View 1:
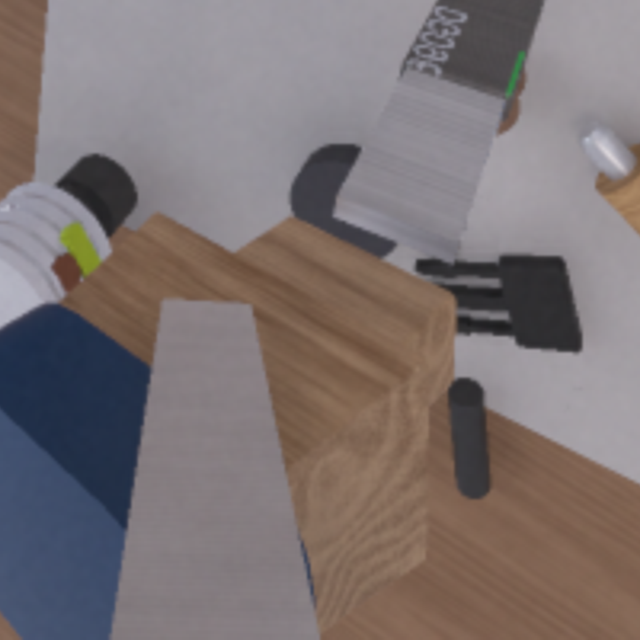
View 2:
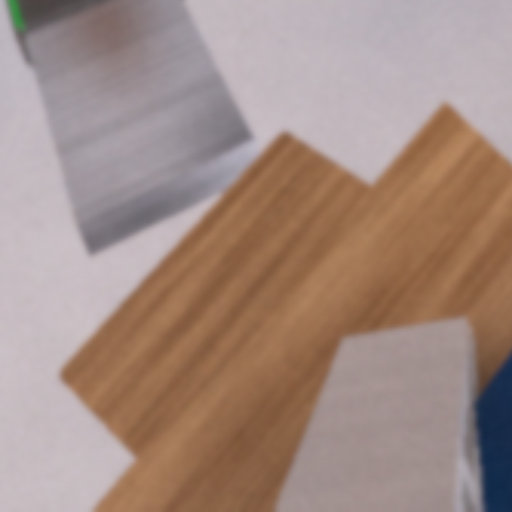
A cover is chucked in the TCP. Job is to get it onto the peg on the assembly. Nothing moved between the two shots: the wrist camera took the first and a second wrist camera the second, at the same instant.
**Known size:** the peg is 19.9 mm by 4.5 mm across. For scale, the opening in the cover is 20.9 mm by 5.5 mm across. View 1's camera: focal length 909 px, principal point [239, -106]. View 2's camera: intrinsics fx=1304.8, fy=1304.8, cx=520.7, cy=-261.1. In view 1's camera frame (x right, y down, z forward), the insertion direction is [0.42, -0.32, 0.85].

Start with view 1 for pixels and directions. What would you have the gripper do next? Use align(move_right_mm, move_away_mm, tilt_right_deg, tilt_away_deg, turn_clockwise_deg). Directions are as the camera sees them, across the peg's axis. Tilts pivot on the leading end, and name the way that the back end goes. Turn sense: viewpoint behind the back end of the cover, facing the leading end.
align(0.0, 0.0, 20, 0, 13)
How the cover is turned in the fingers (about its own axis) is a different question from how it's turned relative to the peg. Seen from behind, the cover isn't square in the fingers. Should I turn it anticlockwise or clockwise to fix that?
clockwise
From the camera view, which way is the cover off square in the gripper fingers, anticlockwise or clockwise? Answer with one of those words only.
anticlockwise
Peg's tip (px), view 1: [394, 229]
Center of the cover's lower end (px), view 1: [366, 293]
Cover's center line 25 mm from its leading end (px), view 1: [248, 390]
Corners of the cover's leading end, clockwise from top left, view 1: [288, 213], [457, 293], [455, 384], [290, 292]
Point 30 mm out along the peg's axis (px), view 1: [330, 376]
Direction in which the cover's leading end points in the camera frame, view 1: [0.69, -0.18, 0.70]
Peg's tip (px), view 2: [174, 196]
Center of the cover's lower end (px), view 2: [207, 280]
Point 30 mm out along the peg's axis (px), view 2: [250, 391]
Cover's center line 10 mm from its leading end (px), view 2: [268, 330]
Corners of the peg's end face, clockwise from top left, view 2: [75, 225], [255, 138], [266, 169], [90, 256]
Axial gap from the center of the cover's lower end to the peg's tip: 14.5 mm
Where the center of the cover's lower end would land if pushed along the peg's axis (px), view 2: [174, 196]
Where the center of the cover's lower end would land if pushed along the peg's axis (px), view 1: [394, 229]
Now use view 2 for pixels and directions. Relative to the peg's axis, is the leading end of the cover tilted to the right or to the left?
Left
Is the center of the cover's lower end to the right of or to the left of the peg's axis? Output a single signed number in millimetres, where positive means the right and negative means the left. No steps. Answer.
0.0
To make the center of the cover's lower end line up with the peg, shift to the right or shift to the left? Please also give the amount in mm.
0.0 mm
